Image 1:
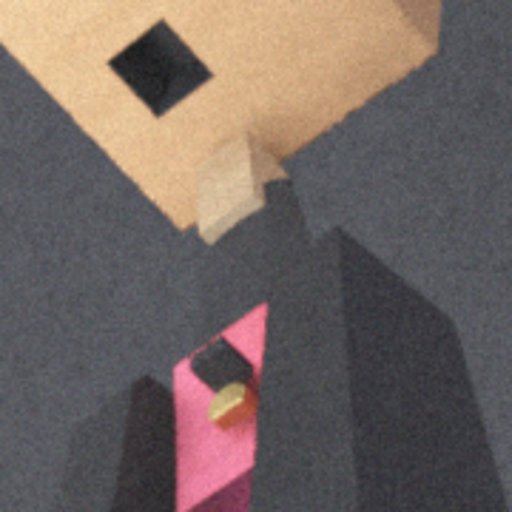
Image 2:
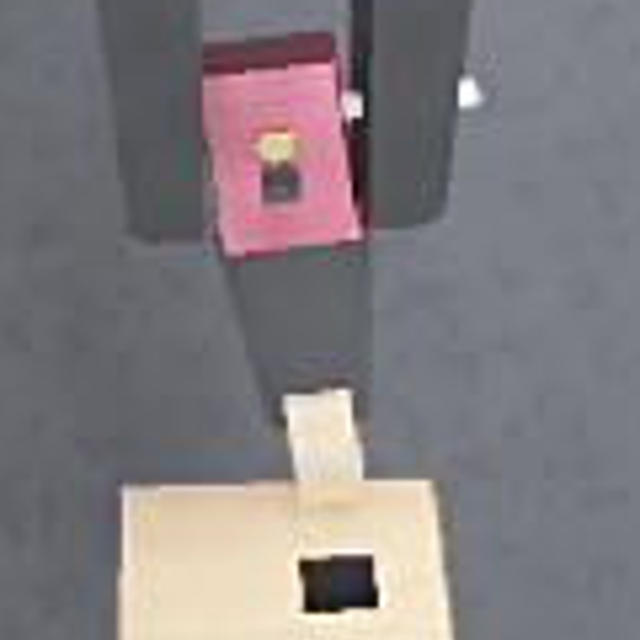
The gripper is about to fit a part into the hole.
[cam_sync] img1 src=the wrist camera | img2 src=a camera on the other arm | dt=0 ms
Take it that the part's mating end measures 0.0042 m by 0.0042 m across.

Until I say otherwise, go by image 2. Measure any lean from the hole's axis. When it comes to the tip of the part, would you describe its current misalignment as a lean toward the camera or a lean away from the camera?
Toward
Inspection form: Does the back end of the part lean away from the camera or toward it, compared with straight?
The back end leans 5° away from the camera.
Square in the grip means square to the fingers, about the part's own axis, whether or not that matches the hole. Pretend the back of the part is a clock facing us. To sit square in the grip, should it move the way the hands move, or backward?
It should move backward, 6°.
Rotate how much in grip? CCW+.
+6°
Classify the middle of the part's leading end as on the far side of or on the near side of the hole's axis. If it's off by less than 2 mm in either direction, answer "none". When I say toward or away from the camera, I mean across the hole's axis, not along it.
Far side
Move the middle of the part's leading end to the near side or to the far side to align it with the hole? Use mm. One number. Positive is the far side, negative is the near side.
-8
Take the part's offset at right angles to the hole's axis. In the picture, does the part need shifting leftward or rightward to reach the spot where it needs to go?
It needs shifting rightward.
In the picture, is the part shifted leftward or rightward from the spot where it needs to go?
It's shifted leftward.
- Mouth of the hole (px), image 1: (160, 69)
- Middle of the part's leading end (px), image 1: (241, 170)
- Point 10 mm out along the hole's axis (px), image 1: (132, 142)
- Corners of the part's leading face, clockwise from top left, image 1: (195, 167), (246, 128), (287, 172), (237, 210)
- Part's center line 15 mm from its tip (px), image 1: (253, 293)
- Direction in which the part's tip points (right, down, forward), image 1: [-0.04, -0.54, 0.84]
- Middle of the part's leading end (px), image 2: (332, 482)
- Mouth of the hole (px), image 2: (338, 583)
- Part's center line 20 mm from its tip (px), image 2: (293, 240)
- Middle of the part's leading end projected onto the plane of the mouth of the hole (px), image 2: (331, 496)
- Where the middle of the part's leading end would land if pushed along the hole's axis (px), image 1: (244, 160)
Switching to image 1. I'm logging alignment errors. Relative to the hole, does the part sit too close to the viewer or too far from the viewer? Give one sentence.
It sits too far from the viewer.
